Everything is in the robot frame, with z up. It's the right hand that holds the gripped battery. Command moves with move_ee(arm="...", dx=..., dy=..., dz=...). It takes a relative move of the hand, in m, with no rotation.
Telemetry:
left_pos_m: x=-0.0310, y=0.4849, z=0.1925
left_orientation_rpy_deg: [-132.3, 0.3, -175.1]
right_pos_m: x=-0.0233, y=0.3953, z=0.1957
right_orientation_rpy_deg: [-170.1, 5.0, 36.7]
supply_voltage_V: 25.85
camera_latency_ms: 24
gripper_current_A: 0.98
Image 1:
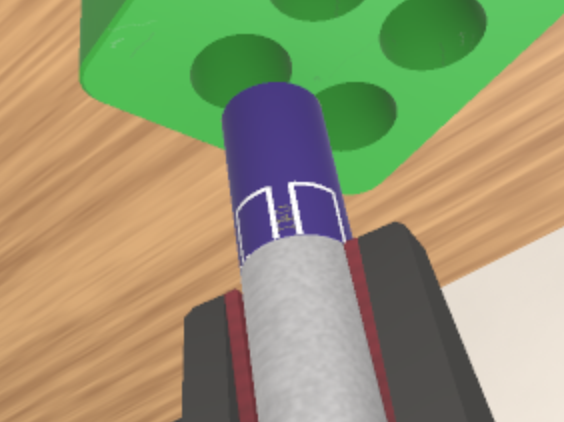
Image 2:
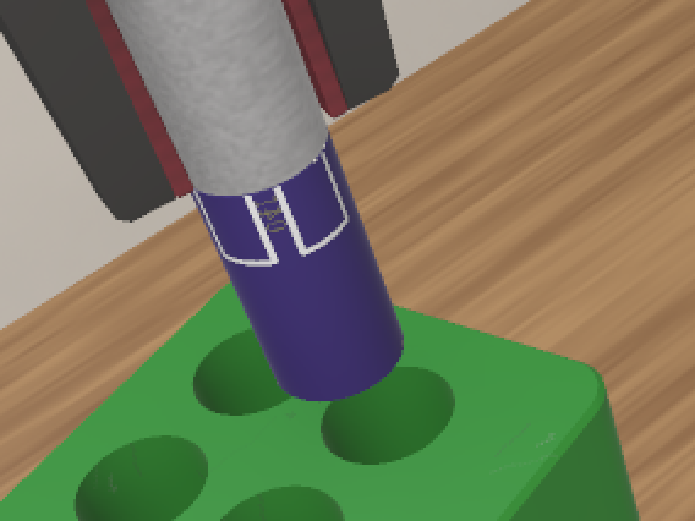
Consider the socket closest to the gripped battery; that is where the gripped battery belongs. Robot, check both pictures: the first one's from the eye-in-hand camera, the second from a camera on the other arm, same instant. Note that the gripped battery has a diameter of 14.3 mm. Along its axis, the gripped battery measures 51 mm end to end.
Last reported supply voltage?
25.85 V
